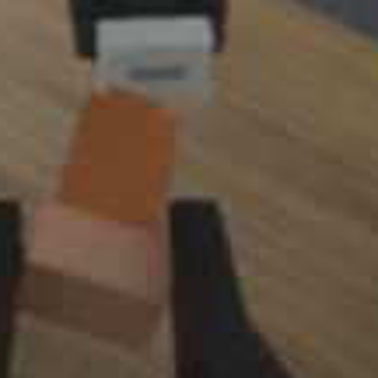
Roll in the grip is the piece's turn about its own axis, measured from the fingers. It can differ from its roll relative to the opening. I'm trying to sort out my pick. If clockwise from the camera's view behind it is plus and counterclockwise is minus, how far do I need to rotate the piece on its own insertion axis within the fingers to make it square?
-18°

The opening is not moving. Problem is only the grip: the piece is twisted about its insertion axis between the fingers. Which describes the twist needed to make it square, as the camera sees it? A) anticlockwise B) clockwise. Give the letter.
A

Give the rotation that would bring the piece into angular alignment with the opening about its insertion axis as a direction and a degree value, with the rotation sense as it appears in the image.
anticlockwise 17 deg

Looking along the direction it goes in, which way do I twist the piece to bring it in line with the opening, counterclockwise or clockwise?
Twist it 17° counterclockwise.

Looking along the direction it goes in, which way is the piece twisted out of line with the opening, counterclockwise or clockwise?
It's twisted 17° clockwise out of line.

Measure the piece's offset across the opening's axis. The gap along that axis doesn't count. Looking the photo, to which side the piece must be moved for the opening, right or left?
Right

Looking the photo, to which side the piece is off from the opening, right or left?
Left

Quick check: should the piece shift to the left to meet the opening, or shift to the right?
It should shift to the right.

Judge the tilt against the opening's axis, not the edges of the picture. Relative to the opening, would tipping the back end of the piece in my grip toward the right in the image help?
Yes

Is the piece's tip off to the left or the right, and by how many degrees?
The right, 12°
